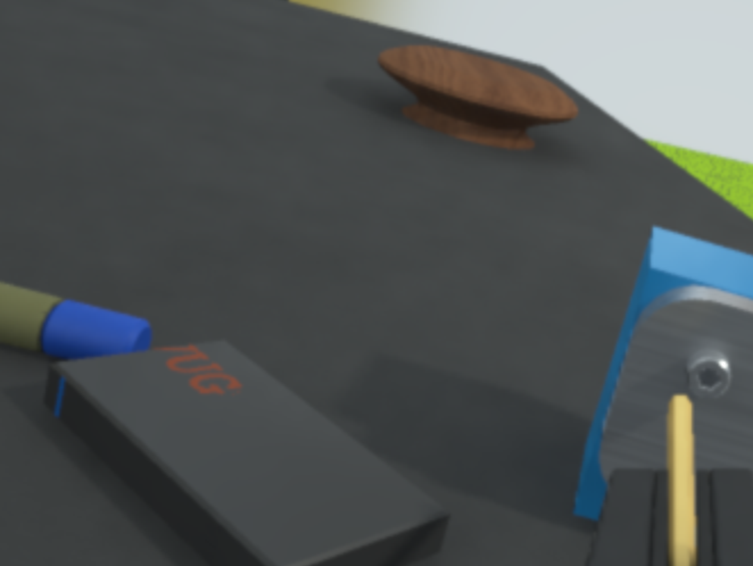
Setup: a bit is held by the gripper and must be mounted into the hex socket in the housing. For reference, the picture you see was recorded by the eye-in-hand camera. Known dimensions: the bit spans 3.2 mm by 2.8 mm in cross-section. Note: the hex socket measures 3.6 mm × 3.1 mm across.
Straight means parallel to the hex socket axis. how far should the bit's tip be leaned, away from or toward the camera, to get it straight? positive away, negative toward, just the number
+12°

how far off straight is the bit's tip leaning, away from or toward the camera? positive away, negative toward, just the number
-12°

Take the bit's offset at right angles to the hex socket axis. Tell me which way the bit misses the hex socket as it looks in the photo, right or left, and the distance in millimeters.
Left, 4.5 millimeters

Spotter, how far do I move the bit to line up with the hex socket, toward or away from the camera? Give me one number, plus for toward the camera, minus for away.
-3.8 mm
